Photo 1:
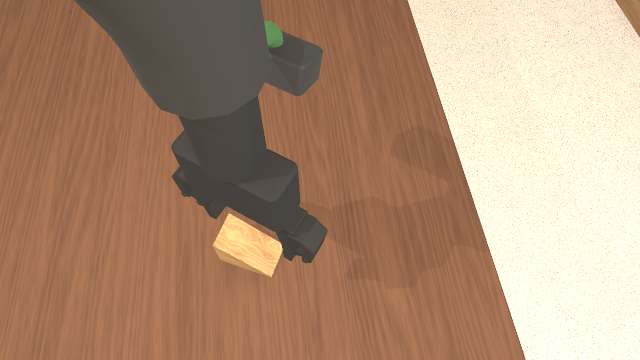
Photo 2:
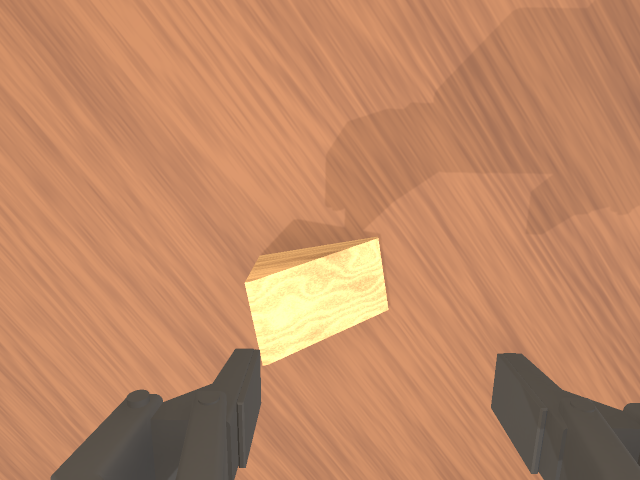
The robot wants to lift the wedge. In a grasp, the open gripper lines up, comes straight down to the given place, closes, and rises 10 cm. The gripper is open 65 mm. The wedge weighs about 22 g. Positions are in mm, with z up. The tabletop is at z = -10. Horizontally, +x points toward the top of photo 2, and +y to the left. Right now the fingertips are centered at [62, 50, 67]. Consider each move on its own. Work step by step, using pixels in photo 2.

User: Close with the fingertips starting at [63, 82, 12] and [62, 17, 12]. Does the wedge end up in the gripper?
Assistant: Open fingertips: [280, 303] and [442, 306]
Their height above the table: 22 mm
Way in: a finger hits the wedge at [262, 338].
Answer: No.

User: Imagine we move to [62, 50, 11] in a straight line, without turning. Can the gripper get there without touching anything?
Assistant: Path of the gripper's tip: [376, 378] to [360, 303]
Height above the table: 77 mm to 21 mm
After 41 mm, a finger hits the wedge at [262, 337].
Answer: No
